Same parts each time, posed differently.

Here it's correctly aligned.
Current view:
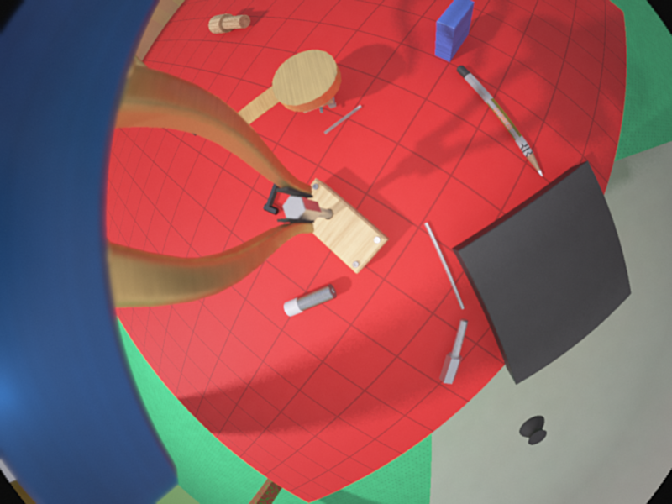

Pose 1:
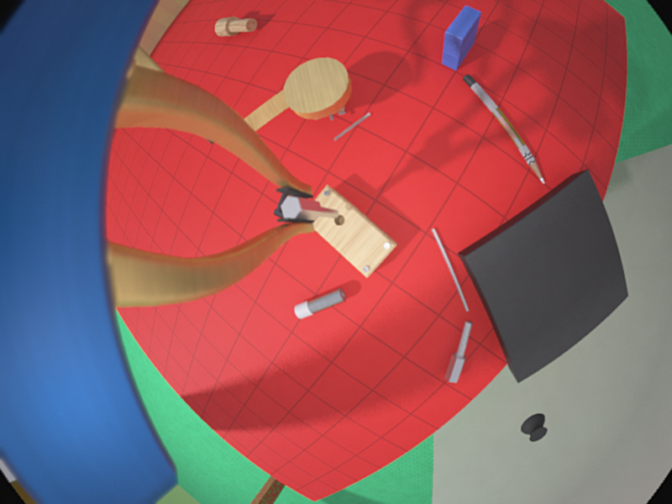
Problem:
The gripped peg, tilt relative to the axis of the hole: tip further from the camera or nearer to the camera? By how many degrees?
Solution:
Nearer, 7°

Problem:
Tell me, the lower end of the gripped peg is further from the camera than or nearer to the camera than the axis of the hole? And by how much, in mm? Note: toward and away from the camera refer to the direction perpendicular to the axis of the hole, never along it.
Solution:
Further, 2 mm

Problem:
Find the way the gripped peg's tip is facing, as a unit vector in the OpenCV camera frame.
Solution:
[0.41, -0.08, 0.91]

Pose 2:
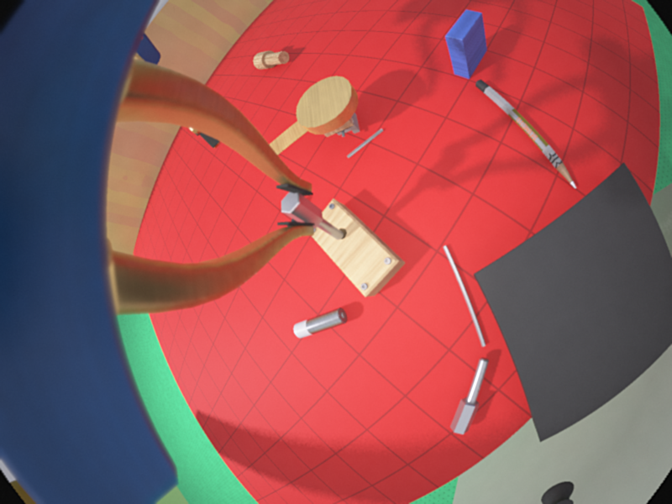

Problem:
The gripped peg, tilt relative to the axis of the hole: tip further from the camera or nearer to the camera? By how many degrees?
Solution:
Nearer, 3°

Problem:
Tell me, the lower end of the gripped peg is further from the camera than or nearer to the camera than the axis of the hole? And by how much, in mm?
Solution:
Nearer, 1 mm

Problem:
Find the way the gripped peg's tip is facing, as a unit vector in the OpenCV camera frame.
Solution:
[0.49, 0.28, 0.83]

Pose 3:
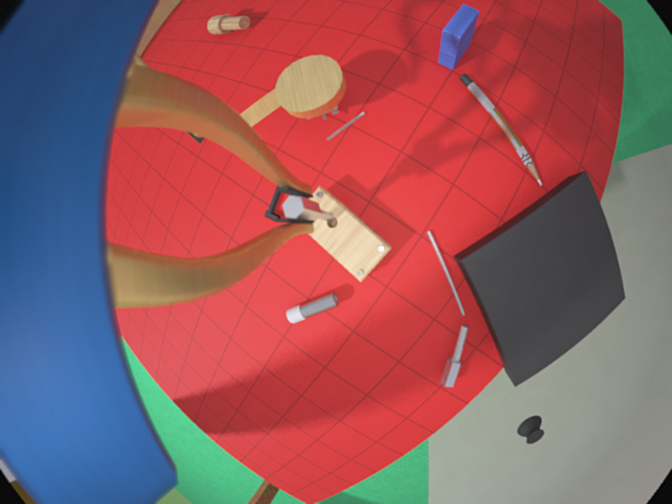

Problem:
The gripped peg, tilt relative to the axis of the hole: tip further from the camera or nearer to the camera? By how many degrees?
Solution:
Nearer, 4°

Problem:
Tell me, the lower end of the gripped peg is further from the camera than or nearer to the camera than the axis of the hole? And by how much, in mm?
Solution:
Further, 2 mm

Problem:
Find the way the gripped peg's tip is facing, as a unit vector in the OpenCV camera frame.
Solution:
[0.33, -0.03, 0.94]

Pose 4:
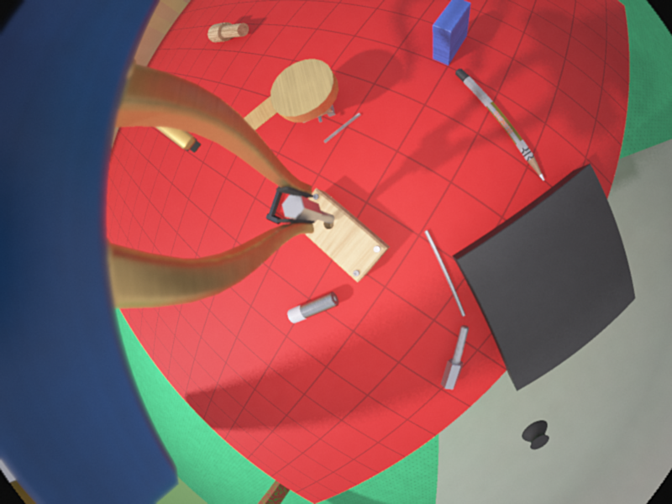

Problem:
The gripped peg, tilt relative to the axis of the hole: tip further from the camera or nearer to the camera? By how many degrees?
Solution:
Nearer, 1°

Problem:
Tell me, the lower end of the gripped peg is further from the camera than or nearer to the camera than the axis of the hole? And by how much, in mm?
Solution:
Nearer, 3 mm

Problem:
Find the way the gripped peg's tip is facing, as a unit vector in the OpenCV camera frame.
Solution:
[0.34, 0.00, 0.94]

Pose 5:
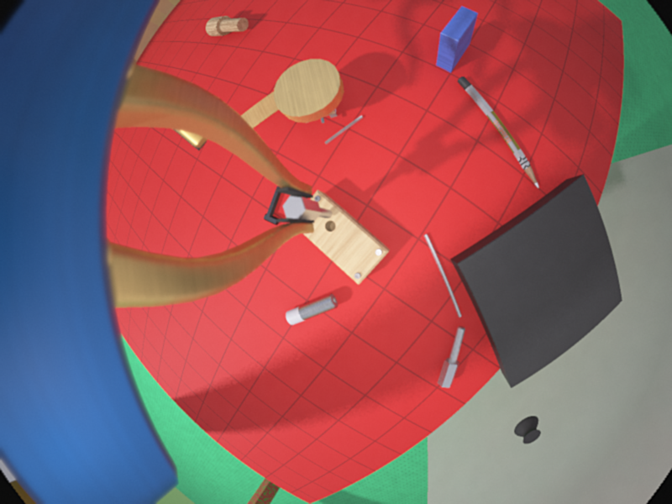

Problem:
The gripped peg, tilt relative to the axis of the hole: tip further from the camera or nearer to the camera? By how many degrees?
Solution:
Nearer, 2°

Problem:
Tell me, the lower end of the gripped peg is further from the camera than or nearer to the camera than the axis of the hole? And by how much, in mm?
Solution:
Further, 2 mm

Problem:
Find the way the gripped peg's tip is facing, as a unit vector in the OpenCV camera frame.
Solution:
[0.29, -0.08, 0.95]

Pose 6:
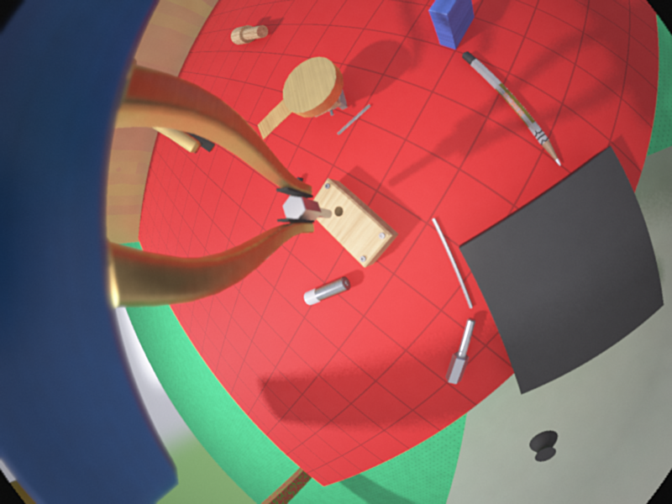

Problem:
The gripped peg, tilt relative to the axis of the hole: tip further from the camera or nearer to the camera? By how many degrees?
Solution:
Further, 13°

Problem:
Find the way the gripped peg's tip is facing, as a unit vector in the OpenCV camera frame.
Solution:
[0.29, -0.08, 0.95]

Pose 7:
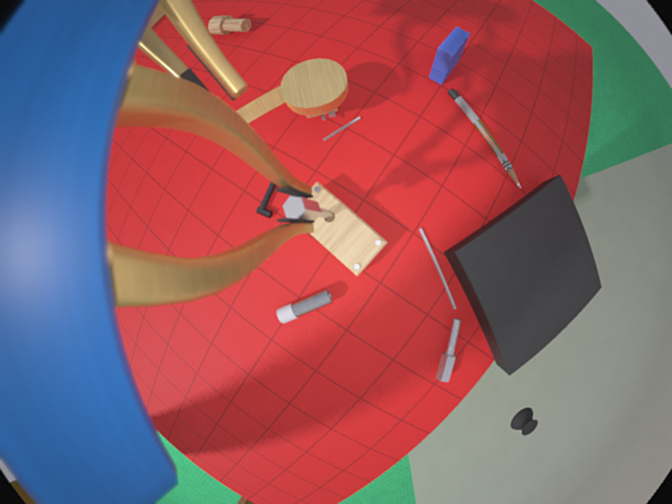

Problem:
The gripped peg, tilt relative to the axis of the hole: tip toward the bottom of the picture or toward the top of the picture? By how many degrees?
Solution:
Up, 5°

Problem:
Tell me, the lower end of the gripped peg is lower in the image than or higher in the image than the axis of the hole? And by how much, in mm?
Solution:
Higher, 2 mm

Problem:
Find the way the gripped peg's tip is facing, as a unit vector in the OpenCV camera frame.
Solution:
[0.29, -0.08, 0.95]
